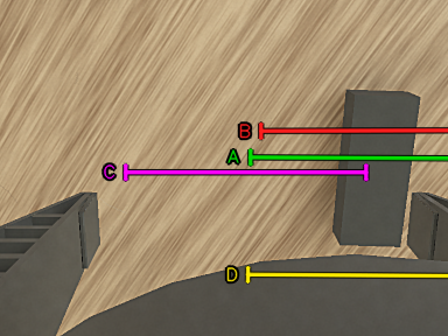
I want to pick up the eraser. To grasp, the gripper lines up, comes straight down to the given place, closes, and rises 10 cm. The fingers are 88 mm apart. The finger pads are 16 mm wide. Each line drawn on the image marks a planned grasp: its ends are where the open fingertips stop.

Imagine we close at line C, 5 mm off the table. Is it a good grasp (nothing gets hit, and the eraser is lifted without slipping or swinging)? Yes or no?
No
